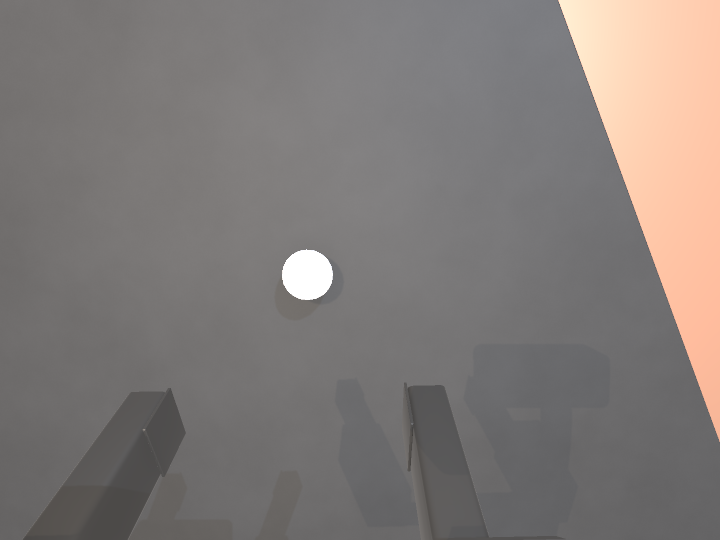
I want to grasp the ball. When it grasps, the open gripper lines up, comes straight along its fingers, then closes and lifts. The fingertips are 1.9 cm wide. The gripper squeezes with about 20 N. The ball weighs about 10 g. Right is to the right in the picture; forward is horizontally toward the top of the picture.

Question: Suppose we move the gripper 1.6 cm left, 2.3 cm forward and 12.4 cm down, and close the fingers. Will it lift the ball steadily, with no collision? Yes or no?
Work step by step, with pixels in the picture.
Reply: Open fingertips: (248, 276) and (353, 274)
Their height above the table: 2.0 cm
Way in: clear.
The fingers overlap it by 1.2 cm from their tips.
Width at the pads: 3.0 cm
Once gripped, the pads press on it about 10° from head-on.
Weight: about 10 g
Center of mass: (307, 274)
The pads can hold that.
Answer: Yes
